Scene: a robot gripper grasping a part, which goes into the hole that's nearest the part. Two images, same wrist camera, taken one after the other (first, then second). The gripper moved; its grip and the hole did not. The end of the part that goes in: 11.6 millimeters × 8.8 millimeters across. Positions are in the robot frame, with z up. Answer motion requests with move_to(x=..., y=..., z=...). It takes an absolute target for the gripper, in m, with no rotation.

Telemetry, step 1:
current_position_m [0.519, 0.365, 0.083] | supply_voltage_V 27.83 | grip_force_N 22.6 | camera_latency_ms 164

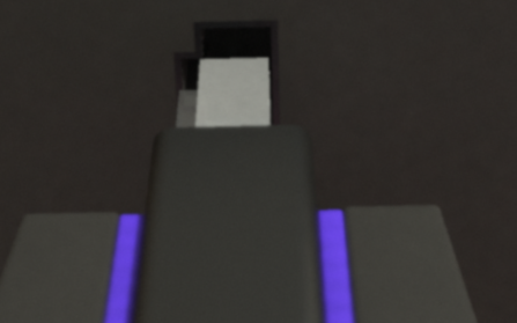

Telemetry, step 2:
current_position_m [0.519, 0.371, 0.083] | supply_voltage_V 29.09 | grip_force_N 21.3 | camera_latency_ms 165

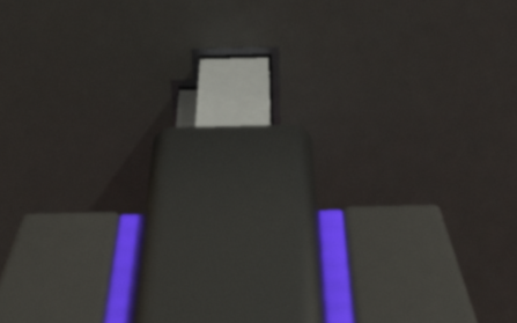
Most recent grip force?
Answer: 21.3 N

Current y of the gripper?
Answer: 0.371

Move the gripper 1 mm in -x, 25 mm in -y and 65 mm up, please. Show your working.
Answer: Now at [0.519, 0.371, 0.083]
Move by [-0.001, -0.025, 0.065]
x: 0.519 - 0.001 = 0.518
y: 0.371 - 0.025 = 0.346
z: 0.083 + 0.065 = 0.148
So: move_to(x=0.518, y=0.346, z=0.148)
